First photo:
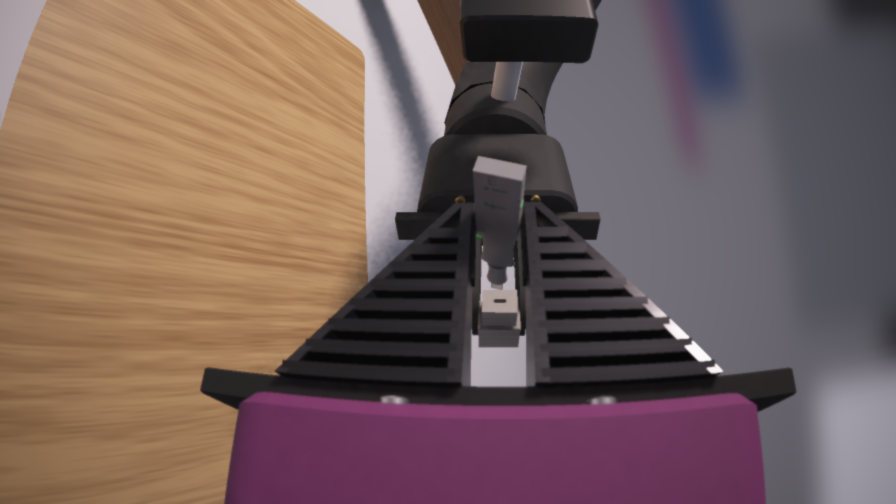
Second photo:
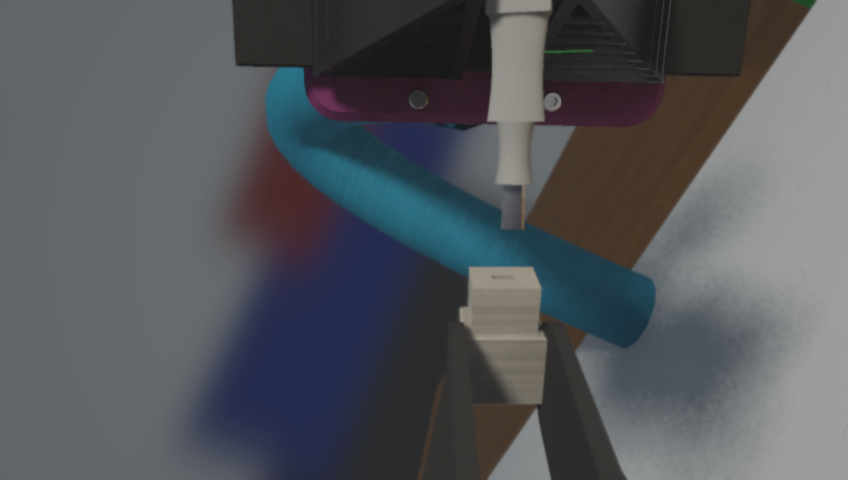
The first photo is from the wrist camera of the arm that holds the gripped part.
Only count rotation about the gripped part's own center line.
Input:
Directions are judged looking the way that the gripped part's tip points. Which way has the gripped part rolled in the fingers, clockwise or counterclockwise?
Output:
clockwise
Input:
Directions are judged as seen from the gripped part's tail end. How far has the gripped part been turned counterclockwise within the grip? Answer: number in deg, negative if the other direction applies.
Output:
-15
